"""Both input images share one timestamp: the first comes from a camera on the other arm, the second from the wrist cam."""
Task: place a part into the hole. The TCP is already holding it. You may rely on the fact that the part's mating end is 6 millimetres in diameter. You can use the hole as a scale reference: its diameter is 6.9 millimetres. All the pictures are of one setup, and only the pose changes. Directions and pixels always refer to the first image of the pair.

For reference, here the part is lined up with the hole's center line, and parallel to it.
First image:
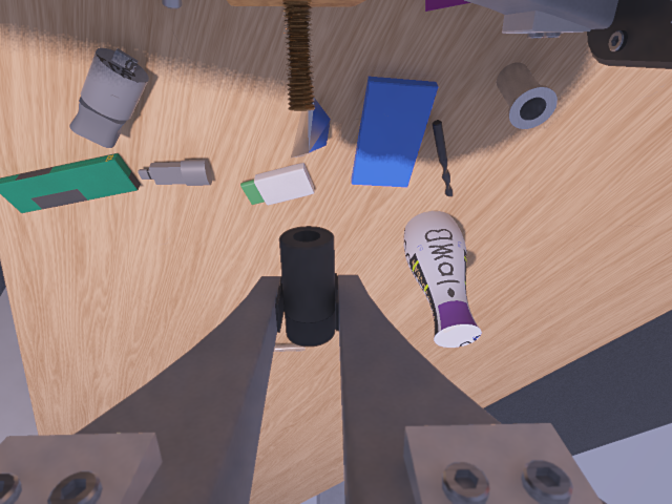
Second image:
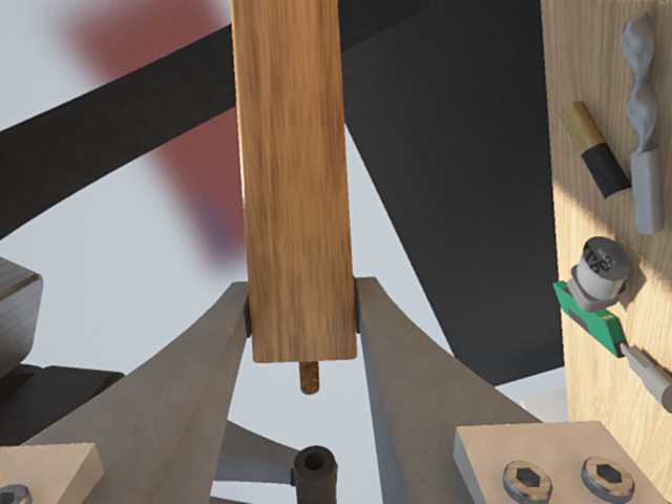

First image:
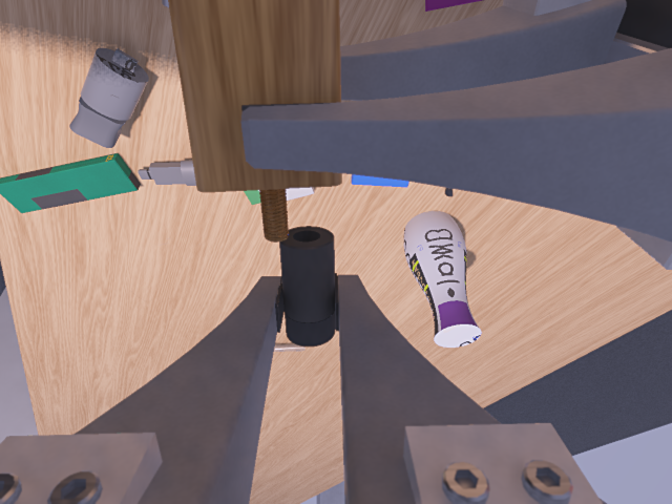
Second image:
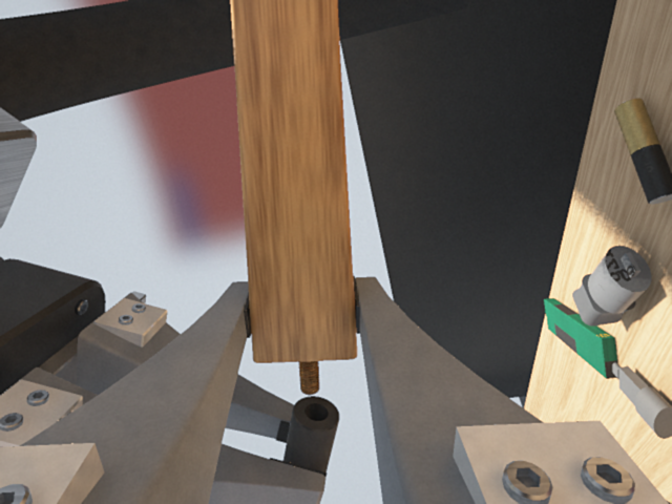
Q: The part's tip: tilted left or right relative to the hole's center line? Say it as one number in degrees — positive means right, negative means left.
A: -0.3
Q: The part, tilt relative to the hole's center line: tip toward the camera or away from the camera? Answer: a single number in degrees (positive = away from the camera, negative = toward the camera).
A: 12.1
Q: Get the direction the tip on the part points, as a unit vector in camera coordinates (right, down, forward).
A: [-0.02, 0.78, 0.62]

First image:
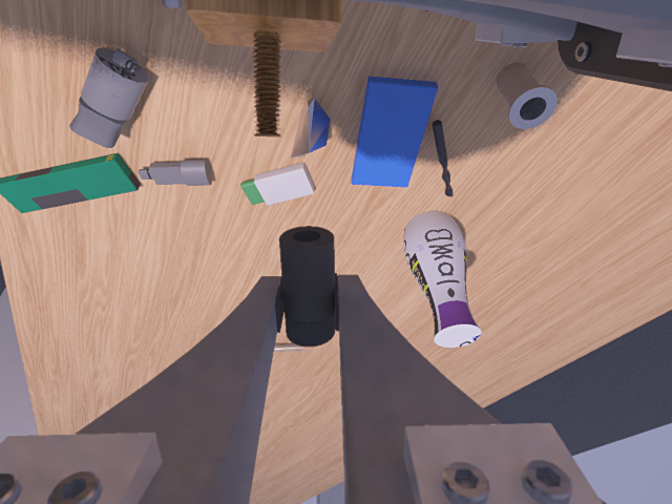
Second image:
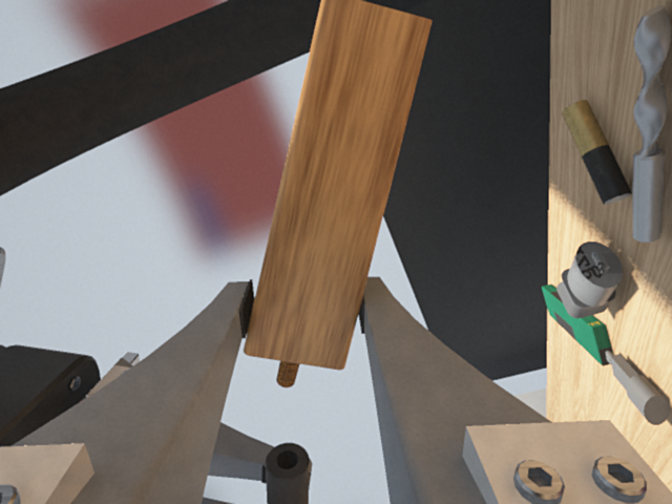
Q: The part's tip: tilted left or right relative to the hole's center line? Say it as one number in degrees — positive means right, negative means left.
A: -4.0
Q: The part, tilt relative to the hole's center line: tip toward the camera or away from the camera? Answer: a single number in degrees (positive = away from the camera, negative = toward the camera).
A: -10.9
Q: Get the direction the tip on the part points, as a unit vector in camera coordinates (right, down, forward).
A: [-0.04, 0.96, 0.26]

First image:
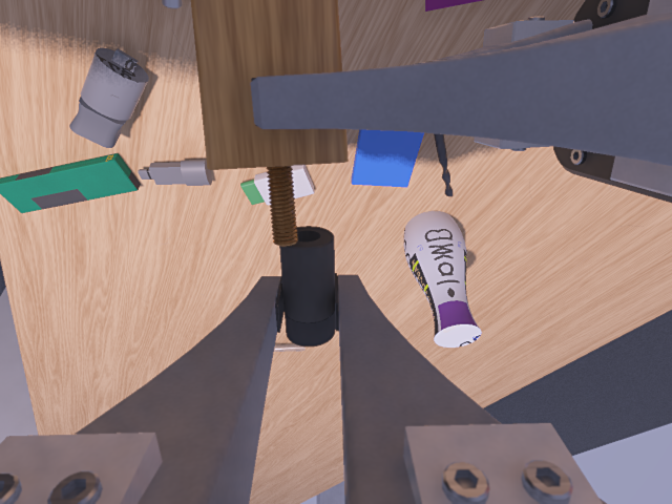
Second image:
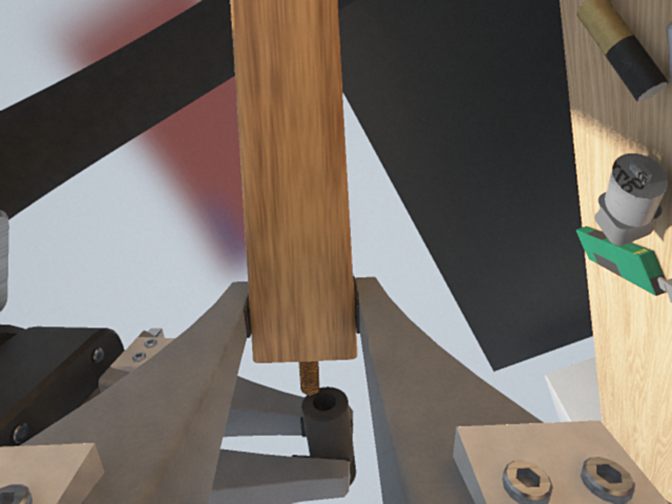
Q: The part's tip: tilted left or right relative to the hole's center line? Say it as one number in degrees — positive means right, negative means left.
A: 0.9
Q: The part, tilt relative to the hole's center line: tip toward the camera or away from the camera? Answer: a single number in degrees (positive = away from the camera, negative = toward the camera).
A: -4.3
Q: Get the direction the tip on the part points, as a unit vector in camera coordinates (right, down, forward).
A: [0.03, 0.93, 0.38]
